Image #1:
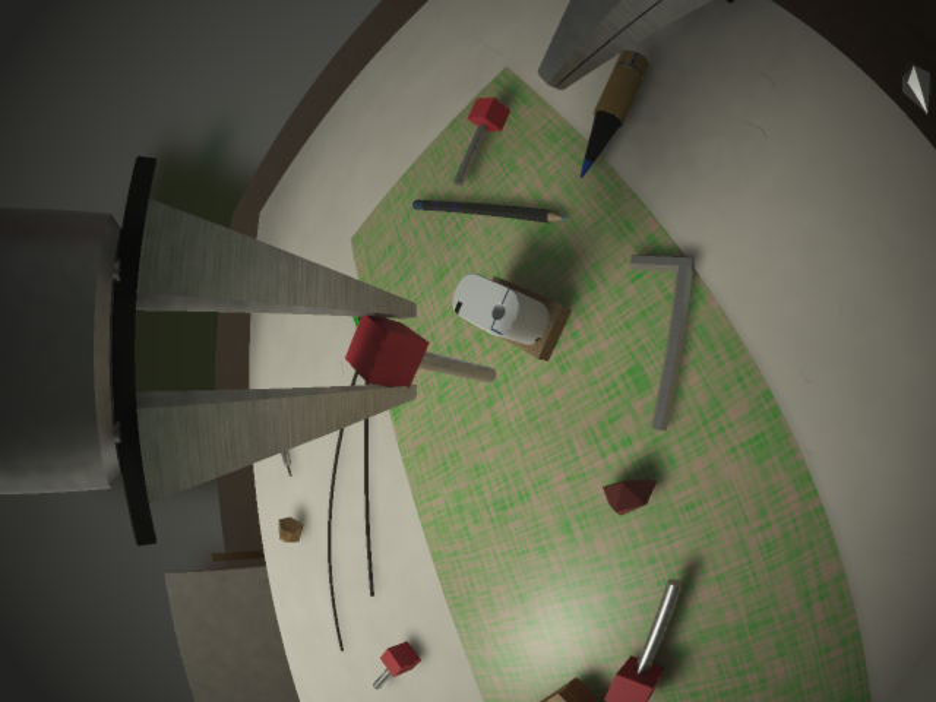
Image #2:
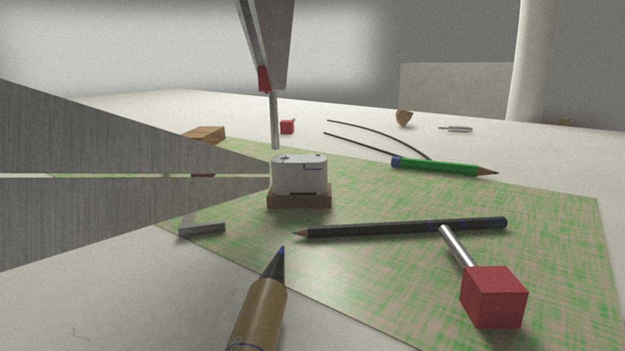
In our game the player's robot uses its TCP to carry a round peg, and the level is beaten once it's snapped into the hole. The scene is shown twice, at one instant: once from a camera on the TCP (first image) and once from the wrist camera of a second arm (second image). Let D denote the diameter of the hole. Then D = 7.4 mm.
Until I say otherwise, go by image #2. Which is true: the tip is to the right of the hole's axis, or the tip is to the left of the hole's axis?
Left

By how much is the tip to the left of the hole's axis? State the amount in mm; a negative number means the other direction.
7
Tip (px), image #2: (275, 148)
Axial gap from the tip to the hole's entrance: 0 mm
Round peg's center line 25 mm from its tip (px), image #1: (450, 366)
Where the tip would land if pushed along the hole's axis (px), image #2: (275, 149)
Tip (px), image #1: (490, 375)

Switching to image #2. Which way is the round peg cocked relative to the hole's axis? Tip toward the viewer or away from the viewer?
Away
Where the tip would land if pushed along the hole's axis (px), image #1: (490, 375)
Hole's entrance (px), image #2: (284, 158)
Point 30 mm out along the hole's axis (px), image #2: (282, 118)
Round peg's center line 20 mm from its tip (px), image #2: (274, 124)
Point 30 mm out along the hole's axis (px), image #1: (451, 294)
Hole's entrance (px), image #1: (498, 311)

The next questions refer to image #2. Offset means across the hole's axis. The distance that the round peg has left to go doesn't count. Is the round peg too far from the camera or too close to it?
Too far from the camera, by 28 mm.

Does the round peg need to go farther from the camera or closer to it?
Closer to the camera, by 28 mm.

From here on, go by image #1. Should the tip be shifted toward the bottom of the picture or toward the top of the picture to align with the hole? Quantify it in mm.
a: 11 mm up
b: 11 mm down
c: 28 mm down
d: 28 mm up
d

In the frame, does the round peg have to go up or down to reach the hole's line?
It has to go up in the frame.
